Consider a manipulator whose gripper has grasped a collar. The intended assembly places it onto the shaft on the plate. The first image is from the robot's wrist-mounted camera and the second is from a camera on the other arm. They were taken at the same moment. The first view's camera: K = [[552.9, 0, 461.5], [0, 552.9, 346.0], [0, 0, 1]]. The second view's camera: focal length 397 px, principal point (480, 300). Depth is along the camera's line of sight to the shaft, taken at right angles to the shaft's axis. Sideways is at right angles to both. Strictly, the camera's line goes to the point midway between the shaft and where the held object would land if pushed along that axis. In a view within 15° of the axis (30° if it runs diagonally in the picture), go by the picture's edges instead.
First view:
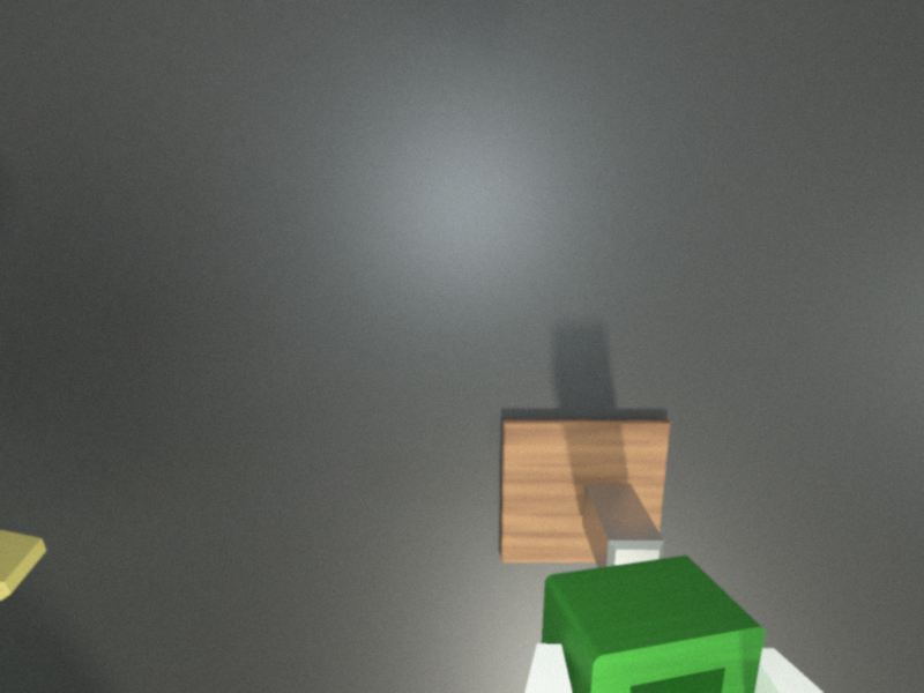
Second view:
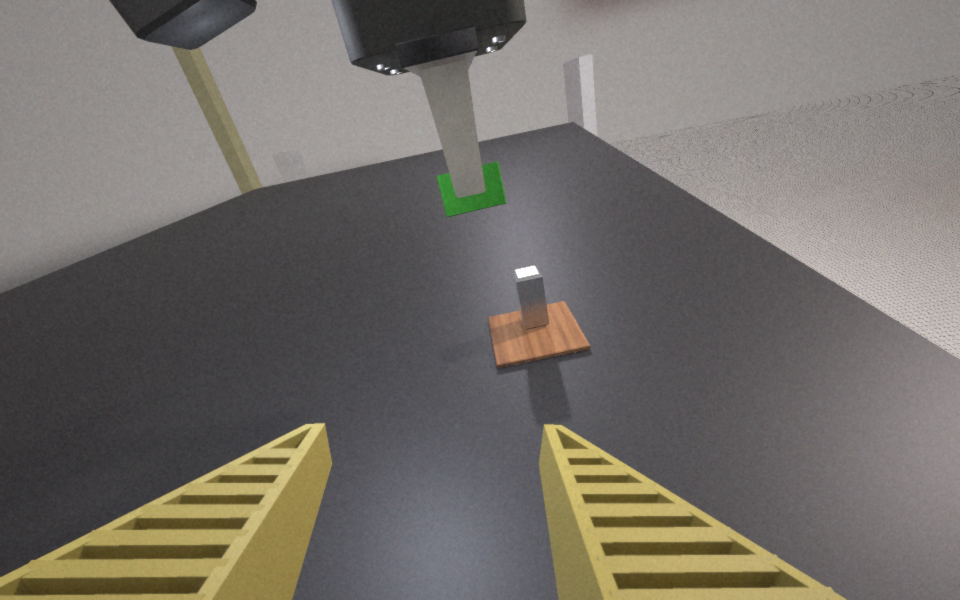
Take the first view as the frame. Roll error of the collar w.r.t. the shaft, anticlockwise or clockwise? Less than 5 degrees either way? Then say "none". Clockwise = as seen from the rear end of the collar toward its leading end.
none

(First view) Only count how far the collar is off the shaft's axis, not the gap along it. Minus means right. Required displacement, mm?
-9.6 mm

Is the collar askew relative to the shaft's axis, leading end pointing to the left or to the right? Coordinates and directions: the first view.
Left

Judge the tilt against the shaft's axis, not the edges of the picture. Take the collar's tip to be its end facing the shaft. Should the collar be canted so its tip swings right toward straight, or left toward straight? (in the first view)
Right

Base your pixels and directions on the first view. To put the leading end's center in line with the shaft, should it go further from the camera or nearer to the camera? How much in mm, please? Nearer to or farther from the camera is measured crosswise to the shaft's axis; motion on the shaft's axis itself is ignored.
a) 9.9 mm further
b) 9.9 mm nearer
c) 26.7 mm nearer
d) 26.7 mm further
d

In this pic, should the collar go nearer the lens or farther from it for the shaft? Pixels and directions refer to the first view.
Farther
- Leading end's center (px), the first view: (613, 631)
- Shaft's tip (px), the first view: (636, 568)
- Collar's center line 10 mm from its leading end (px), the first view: (643, 675)
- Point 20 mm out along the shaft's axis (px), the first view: (661, 623)
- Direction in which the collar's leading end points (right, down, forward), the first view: [-0.23, -0.23, 0.95]
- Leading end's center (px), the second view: (476, 210)
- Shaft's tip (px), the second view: (526, 271)
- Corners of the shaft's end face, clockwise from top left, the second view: (515, 270), (534, 265), (538, 273), (518, 277)
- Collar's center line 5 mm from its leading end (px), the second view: (474, 199)
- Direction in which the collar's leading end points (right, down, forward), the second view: [0.22, 0.95, 0.23]
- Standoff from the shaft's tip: 46.0 mm
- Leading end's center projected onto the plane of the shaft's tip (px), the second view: (494, 294)
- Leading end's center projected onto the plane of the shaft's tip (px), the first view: (567, 498)

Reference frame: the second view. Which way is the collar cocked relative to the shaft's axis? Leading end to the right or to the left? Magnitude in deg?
Right, 1 degree

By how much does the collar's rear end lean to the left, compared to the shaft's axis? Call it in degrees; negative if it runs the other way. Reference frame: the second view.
1

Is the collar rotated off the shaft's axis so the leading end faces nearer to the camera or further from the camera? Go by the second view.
Nearer
